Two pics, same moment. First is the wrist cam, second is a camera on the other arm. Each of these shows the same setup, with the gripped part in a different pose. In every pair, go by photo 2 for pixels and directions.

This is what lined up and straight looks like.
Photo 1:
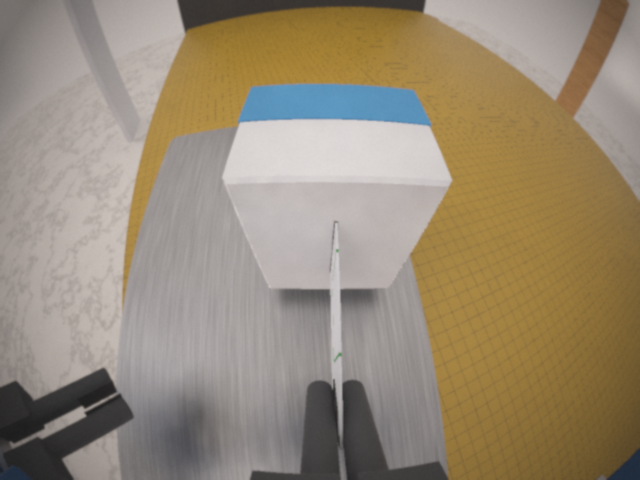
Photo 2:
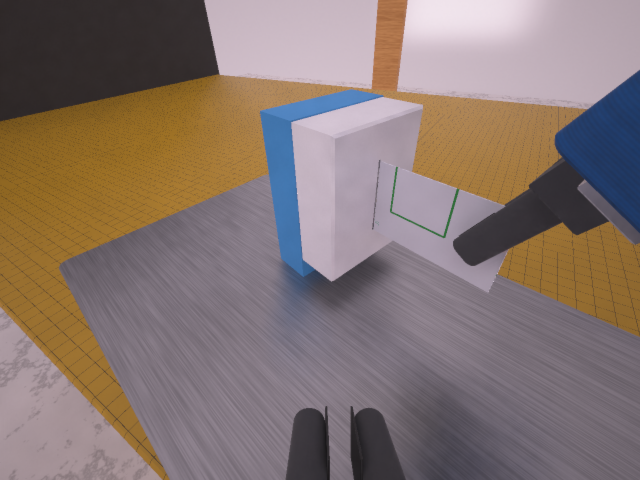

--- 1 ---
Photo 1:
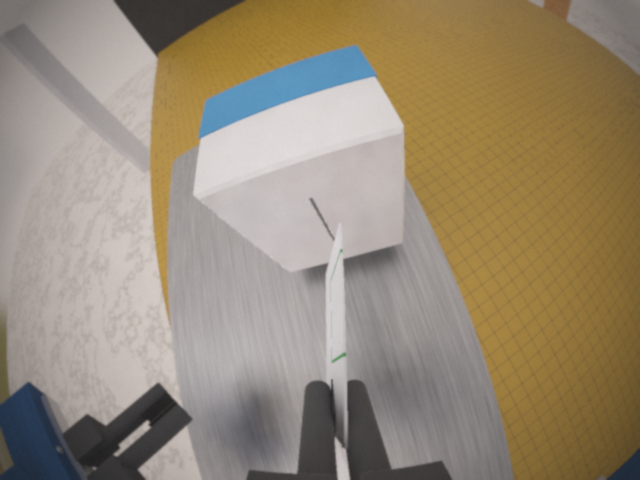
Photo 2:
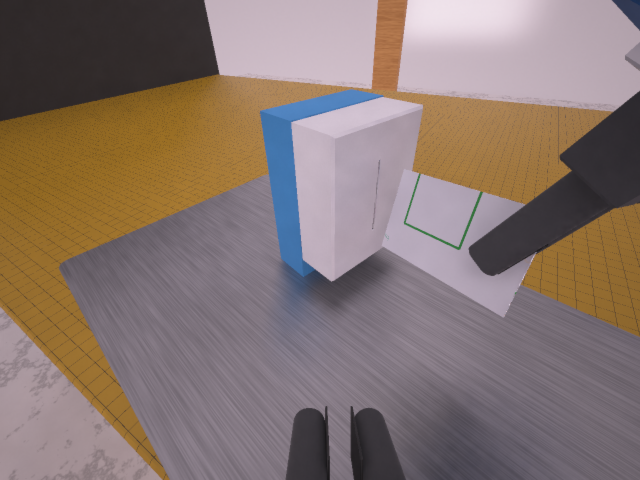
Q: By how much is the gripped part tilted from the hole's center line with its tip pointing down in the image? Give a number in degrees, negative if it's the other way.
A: +1.1

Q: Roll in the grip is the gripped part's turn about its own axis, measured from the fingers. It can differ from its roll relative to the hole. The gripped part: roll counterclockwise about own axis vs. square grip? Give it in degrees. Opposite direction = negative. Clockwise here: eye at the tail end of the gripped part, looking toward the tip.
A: -4.6

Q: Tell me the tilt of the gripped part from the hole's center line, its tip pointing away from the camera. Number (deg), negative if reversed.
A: +10.7

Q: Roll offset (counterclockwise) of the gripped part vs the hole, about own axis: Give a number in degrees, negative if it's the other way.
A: -20.4
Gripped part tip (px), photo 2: x=392, y=209
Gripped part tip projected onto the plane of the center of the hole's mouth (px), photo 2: x=375, y=201

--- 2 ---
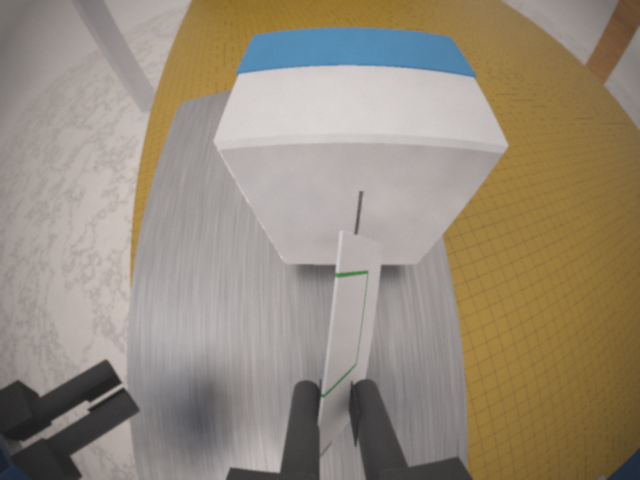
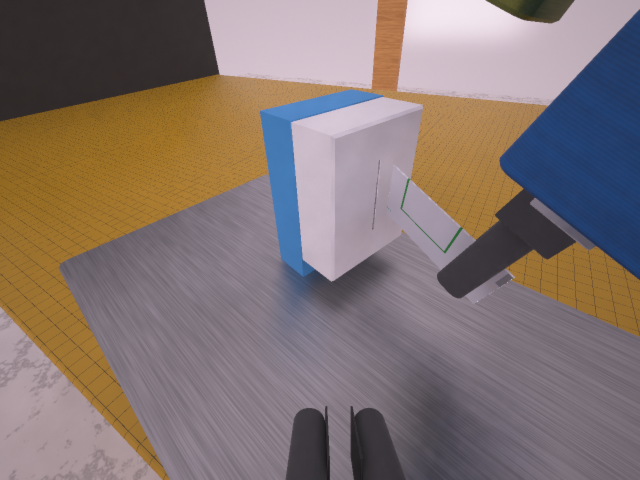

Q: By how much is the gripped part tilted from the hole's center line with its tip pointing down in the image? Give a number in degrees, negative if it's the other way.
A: -19.3

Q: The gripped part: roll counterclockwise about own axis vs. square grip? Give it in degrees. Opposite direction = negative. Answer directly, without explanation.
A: +26.0

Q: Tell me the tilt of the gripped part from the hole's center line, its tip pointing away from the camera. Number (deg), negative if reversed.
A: -6.6

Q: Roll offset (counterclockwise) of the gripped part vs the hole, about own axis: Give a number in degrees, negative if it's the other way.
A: +20.6
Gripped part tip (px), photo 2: x=389, y=191
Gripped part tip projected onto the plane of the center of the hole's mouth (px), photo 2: x=380, y=187

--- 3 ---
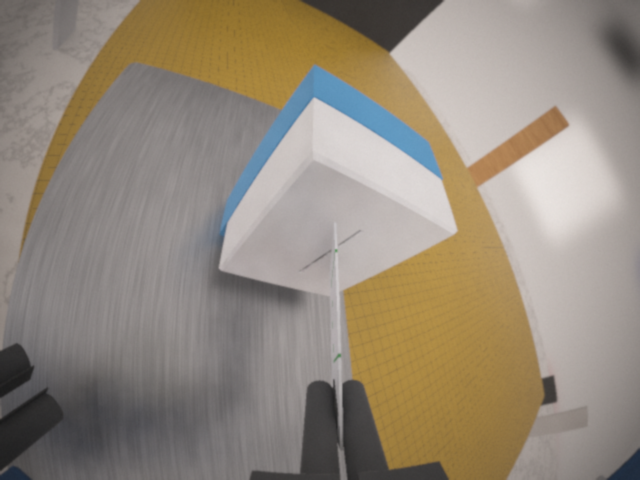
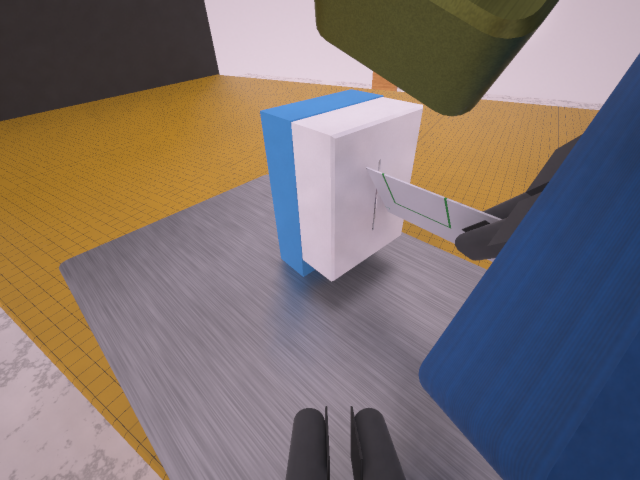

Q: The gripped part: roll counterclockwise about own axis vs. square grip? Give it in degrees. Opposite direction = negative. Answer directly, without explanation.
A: 0.0

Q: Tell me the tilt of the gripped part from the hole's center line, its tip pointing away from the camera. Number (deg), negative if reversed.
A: -0.7

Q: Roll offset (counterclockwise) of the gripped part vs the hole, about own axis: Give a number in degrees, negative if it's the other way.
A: +33.4
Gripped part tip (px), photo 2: x=378, y=191
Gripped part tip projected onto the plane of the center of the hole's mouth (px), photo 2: x=377, y=191
